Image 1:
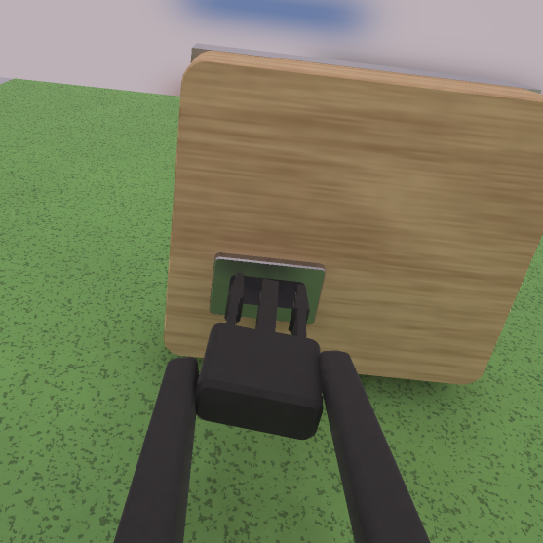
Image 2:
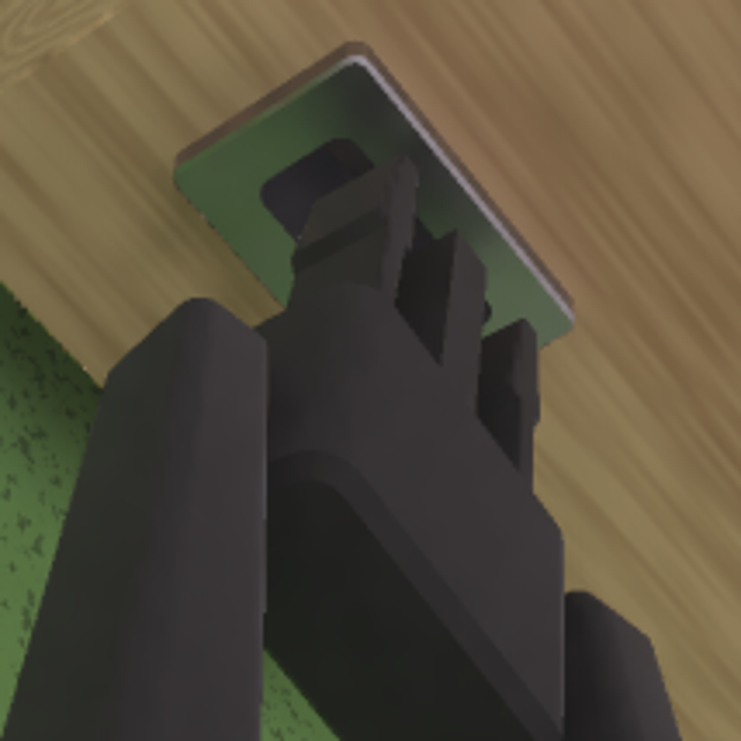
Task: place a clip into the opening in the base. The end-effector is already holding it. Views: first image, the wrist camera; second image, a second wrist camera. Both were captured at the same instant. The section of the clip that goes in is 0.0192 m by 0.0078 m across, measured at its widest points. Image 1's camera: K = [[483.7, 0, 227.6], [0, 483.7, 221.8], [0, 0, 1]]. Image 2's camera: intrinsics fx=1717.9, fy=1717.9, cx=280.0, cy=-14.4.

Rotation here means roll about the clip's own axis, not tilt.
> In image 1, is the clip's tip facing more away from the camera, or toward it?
Away
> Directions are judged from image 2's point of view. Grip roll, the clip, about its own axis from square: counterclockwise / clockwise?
Clockwise
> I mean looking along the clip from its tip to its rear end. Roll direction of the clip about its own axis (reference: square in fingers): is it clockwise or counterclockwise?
Counterclockwise
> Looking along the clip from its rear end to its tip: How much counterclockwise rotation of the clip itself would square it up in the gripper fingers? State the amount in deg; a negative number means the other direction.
11
